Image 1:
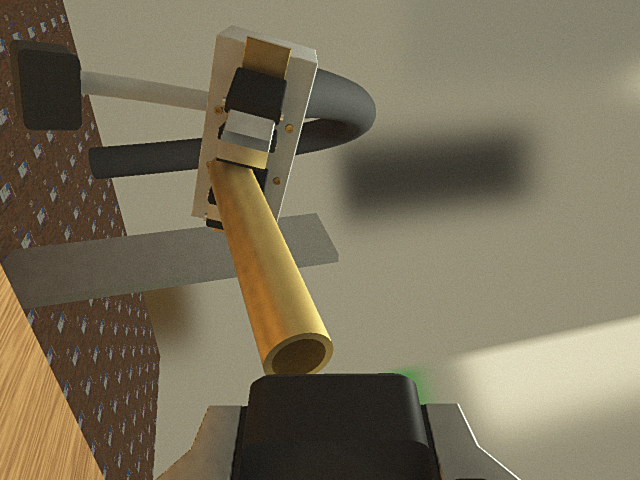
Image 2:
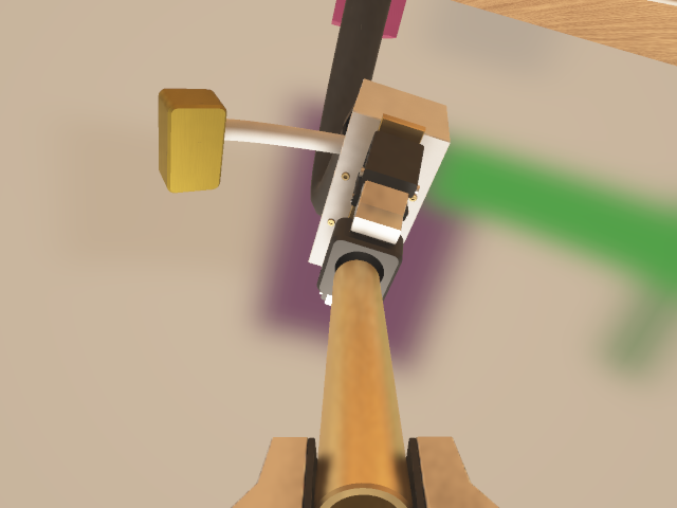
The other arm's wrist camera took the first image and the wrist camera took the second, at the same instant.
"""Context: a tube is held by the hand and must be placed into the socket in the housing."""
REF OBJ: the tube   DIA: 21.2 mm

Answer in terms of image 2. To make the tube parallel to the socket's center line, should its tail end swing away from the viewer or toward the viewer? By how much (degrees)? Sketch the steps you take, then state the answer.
If it were straight, the tube would be seen about 42° from end-on
It's seen about 24° from end-on
Its tail end leans 42 - 24 = 18° toward the viewer, so its tip points away from the viewer
Final answer: 18 degrees away
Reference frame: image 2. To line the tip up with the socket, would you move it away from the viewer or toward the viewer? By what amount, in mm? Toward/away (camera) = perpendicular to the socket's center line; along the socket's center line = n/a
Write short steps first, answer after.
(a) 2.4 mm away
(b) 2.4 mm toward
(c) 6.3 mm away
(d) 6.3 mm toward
Image 2: tip at (356, 281), socket at (359, 271)
Image 1: tip at (299, 358), socket at (320, 409)
Let g be the gap along the axis, d the offset away from image 2's camera, and s the offset to the right in image 2
s ≈ -0.4 mm
In image 2 it looks 4.8 mm out along the axis: 0.65 g + 0.76 d = 4.8
In image 1 it looks 13.5 mm out along the axis: 0.87 g - 0.07 d - 0.48 s = 13.5
Solving: g = 14.8 mm, d = -6.3 mm
Final answer: c
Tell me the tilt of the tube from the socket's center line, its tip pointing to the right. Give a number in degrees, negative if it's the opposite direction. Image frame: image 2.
-5
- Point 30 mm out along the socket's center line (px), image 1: (320, 320)
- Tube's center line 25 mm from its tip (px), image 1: (277, 300)
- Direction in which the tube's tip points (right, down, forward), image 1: [0.33, 0.57, -0.76]
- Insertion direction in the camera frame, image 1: [0.00, 0.63, -0.78]
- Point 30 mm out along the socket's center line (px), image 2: (351, 314)
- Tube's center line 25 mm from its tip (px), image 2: (357, 306)
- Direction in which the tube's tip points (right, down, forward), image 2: [0.03, -0.35, 0.94]
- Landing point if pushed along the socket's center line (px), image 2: (360, 261)
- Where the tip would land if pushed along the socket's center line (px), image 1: (297, 406)
